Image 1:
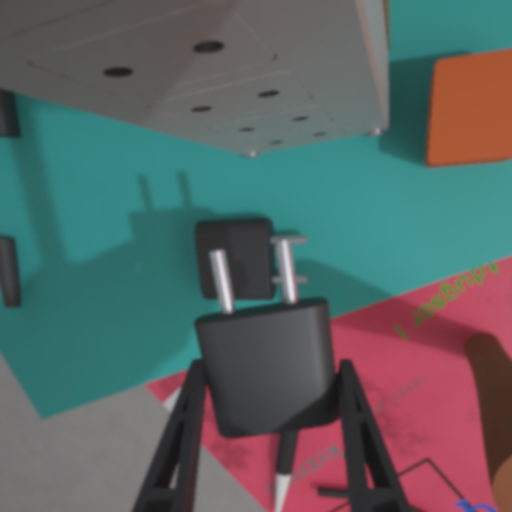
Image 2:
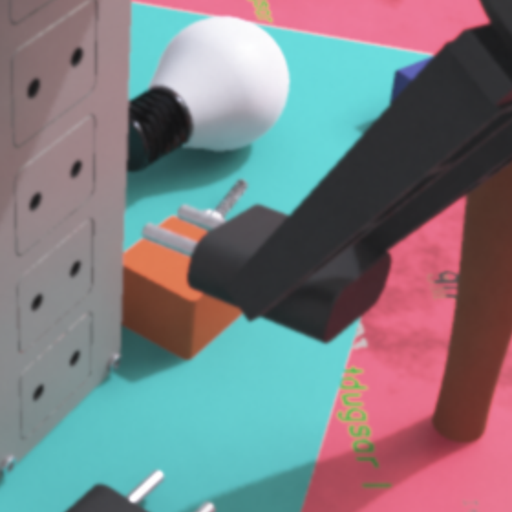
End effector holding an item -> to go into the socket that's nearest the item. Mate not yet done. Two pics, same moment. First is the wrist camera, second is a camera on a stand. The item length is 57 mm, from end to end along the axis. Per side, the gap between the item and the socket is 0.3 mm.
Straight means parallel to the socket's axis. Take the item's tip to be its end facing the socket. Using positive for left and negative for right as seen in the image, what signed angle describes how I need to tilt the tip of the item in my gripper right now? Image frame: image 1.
-2°
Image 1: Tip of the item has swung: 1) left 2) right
1
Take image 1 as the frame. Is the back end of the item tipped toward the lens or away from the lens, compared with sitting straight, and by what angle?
Toward the lens, 2°
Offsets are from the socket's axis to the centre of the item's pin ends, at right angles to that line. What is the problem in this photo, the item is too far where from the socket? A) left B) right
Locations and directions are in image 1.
A
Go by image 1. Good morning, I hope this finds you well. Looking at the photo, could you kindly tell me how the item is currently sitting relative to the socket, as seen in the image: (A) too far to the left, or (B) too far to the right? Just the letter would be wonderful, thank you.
A
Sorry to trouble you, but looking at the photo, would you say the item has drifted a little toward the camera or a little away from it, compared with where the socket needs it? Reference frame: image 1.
toward
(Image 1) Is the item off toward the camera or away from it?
toward
